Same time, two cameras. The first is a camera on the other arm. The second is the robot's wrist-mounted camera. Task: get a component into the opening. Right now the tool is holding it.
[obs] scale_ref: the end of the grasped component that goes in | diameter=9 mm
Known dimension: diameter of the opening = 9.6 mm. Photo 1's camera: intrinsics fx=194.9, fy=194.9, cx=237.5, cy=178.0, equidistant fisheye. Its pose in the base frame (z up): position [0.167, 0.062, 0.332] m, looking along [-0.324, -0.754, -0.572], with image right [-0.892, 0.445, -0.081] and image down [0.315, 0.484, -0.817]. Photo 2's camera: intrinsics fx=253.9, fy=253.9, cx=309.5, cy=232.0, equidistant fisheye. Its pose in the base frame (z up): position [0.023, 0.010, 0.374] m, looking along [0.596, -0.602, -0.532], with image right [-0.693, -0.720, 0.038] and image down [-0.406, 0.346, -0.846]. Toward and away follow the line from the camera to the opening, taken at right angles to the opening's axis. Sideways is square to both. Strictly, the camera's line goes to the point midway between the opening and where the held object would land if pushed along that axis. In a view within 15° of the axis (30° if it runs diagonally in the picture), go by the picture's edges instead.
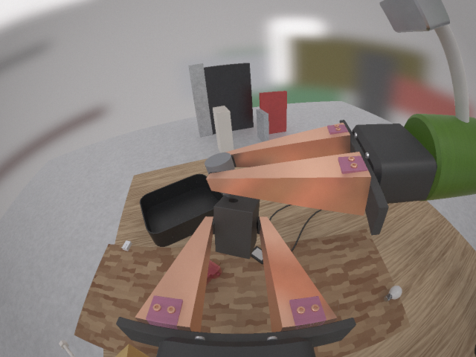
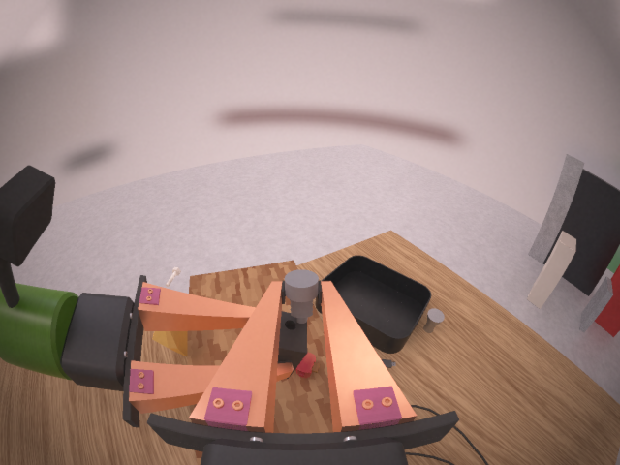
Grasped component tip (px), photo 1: (230, 194)
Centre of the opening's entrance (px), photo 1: (233, 200)
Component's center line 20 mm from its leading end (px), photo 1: (224, 178)
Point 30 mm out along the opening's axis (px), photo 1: (233, 170)
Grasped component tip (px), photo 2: (301, 320)
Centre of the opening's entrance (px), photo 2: (290, 325)
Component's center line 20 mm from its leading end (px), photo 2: (301, 300)
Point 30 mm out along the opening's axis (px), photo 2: (302, 301)
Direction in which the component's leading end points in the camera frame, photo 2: [-0.01, 0.93, 0.37]
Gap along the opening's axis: 1.7 mm
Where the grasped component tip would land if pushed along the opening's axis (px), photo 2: (301, 321)
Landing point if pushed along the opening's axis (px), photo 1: (230, 196)
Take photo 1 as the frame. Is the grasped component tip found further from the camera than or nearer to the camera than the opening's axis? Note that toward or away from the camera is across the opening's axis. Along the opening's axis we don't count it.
Further
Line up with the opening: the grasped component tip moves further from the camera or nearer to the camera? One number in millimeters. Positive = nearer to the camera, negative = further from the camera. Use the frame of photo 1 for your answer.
10.0
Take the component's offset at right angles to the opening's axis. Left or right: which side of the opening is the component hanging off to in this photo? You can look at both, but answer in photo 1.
left
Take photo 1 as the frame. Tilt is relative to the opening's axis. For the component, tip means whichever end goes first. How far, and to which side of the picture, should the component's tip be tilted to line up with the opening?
16.5° to the left
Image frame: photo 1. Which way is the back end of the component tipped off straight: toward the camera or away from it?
The back end is tipped toward the camera.
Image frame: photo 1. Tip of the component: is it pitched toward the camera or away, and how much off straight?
Away, 14.4°
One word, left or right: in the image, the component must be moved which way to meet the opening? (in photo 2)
left
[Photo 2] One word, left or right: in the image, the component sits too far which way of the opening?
right
